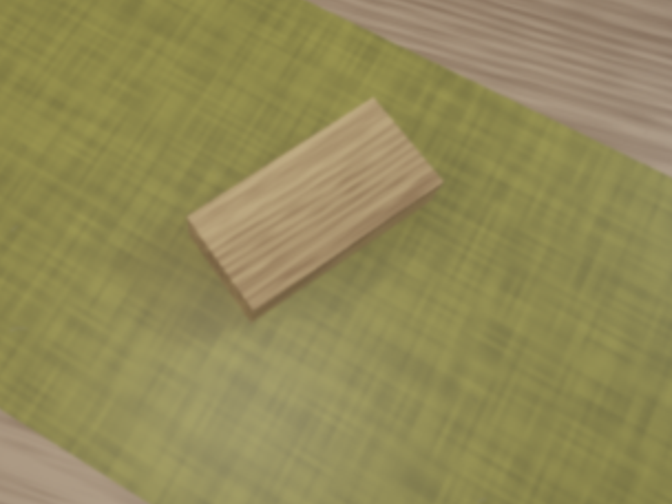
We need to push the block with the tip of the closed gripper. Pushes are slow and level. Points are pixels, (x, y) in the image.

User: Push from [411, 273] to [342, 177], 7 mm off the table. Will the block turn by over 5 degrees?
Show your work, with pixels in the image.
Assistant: In the image, it goes mostly up.
The center of mass is at [313, 208]. Projected to the push's height, it's at [311, 213].
The push's line passes right of the center of mass.
Pushing up, right of the center of mass, turns it counterclockwise.
Answer: Yes.
